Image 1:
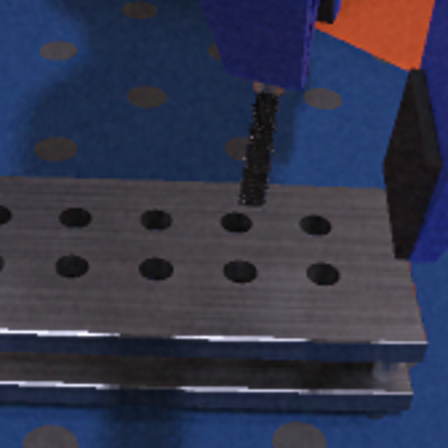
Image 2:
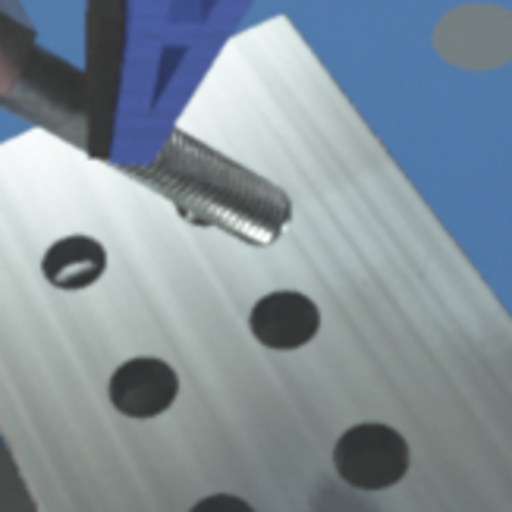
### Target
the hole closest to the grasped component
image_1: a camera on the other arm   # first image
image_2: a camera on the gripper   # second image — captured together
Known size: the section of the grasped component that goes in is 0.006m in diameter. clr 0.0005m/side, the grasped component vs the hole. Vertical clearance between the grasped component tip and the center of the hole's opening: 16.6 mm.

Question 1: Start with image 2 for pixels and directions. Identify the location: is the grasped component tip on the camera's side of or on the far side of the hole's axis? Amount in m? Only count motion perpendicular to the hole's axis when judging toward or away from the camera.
0.001 m to the far side

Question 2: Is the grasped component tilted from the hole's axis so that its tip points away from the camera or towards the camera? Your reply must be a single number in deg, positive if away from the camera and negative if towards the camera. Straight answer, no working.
6

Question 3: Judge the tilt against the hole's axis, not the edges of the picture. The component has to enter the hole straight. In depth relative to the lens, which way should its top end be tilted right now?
Away from the lens
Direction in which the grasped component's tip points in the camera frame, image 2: [0.69, 0.35, 0.63]
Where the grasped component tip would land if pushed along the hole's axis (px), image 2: (282, 314)
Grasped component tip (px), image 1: (251, 206)
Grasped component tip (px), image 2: (266, 217)

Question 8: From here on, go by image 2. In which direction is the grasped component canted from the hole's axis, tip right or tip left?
Right

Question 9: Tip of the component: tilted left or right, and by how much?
Right by 31°
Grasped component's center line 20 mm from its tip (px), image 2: (125, 136)
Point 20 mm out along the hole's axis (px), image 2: (266, 201)
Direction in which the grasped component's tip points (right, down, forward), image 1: [-0.13, 0.98, 0.17]
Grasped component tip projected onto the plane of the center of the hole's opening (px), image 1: (243, 272)
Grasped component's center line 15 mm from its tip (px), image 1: (262, 128)
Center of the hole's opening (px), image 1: (240, 271)
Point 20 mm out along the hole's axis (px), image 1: (249, 192)
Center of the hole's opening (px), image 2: (284, 319)
